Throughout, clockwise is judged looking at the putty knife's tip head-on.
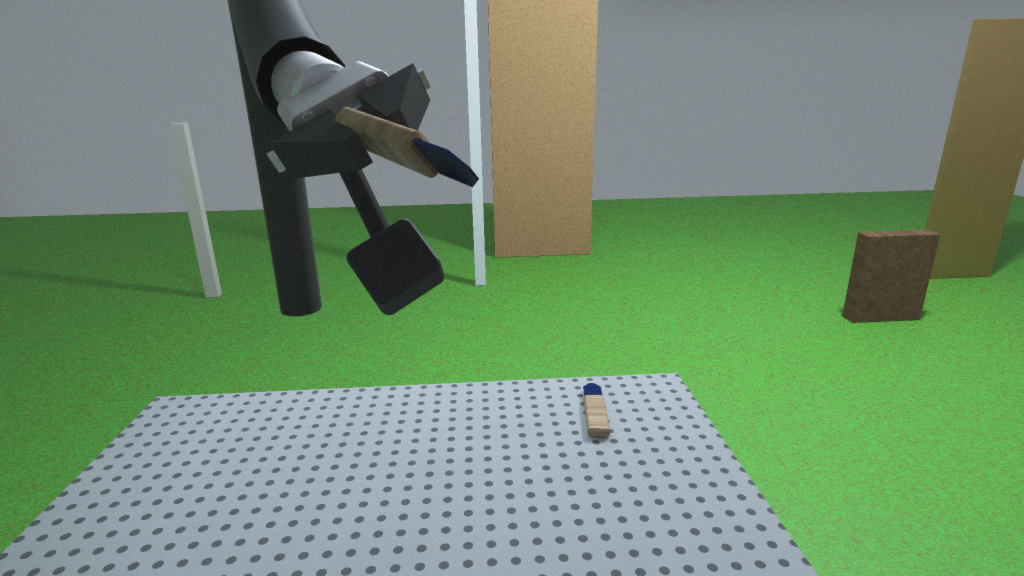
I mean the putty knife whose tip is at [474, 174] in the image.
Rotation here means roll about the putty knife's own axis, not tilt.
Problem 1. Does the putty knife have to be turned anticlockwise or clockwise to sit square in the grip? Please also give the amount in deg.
15 deg clockwise
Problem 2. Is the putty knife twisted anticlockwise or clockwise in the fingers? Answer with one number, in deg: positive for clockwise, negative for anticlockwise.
-15
